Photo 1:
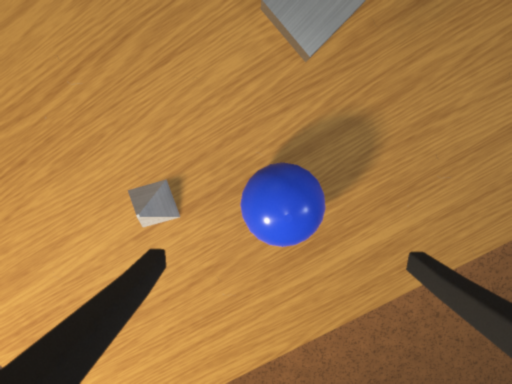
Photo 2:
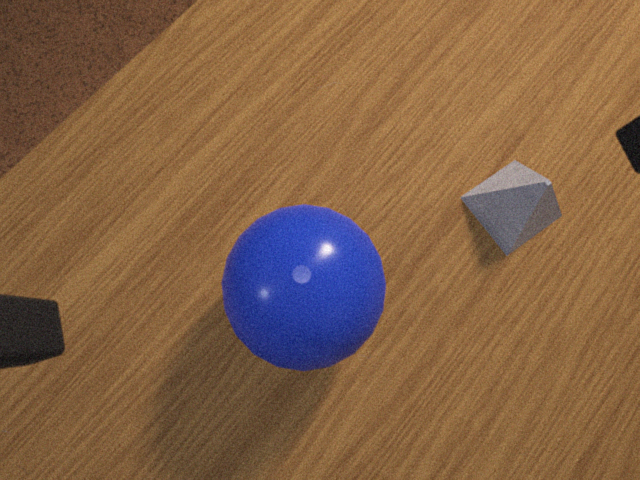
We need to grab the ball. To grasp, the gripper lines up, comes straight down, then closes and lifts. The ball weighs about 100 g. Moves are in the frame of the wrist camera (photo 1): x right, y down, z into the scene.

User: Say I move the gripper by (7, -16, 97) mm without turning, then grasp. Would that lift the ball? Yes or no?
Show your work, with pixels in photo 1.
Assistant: Open fingertips: (218, 206) and (342, 207)
Their height above the table: 43 mm
Way in: clear.
The fingers overlap it by 26 mm from their tips.
Width at the pads: 66 mm
Once gripped, the pads press on it about 10° from head-on.
Weight: about 100 g
Center of mass: (282, 204), 2 mm horizontally from the middle of where it's gripped
The pads can hold that.
Answer: Yes

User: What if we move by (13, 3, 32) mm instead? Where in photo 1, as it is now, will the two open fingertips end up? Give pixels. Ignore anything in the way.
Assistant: (212, 248) and (396, 251)

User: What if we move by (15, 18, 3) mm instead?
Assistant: (204, 298) and (438, 300)

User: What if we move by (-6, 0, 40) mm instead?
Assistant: (180, 240) and (354, 242)

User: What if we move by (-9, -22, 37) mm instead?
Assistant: (173, 201) and (352, 204)

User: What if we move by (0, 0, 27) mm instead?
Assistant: (184, 245) and (376, 247)

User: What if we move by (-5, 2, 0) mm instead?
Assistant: (152, 262) and (394, 265)

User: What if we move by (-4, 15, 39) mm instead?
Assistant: (184, 266) and (359, 268)

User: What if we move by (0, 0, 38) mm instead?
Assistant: (190, 240) and (366, 242)
